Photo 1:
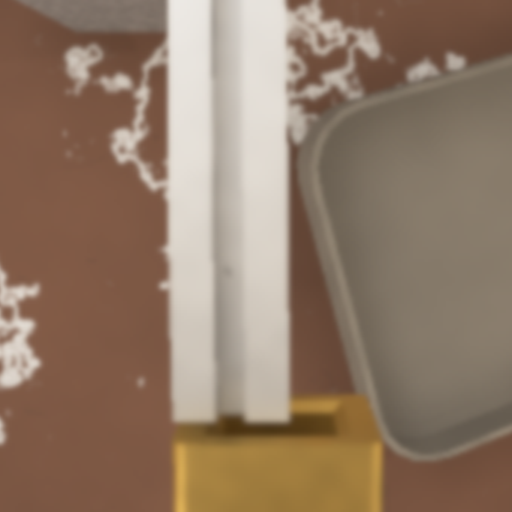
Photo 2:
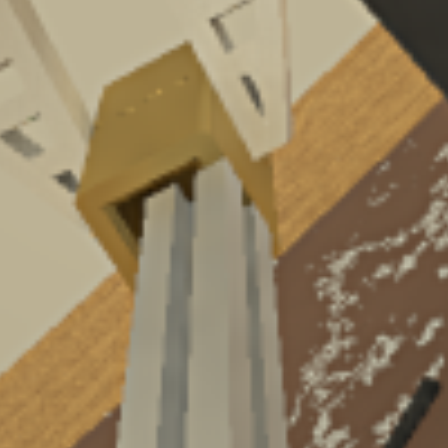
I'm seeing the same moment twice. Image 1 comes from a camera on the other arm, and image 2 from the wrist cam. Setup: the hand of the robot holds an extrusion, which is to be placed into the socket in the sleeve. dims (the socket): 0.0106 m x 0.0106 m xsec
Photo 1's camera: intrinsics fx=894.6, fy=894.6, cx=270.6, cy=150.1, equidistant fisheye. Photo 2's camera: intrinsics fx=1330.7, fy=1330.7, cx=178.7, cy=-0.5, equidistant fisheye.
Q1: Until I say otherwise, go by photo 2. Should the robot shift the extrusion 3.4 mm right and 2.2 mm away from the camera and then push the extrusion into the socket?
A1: Not yet. That move goes the wrong way. Move the extrusion 3.4 mm left and 2.2 mm away from the camera. Then guide it straight in.
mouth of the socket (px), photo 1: (278, 417)
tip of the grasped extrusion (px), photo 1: (234, 407)
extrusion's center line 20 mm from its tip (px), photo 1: (231, 189)
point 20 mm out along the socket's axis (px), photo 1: (276, 199)
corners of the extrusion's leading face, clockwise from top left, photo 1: (185, 394), (288, 394), (289, 421), (173, 421)
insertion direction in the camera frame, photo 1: [0.01, 1.00, -0.03]
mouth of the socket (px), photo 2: (177, 226)
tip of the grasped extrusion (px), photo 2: (208, 214)
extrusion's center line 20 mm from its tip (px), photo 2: (207, 298)
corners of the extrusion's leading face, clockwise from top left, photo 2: (146, 198), (225, 157), (269, 229), (192, 268)
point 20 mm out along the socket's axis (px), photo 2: (171, 311)
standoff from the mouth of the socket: 1.0 mm
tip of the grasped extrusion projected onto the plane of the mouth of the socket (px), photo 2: (208, 210)
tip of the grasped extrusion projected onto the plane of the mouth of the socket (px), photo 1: (234, 417)
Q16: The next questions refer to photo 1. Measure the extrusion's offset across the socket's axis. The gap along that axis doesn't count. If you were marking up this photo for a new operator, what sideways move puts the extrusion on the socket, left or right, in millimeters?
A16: Right, 4.0 mm
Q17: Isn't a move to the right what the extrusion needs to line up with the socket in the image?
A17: Yes
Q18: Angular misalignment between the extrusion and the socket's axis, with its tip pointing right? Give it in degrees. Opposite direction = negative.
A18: 0.2
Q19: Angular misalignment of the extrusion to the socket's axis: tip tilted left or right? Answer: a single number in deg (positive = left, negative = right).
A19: -0.2
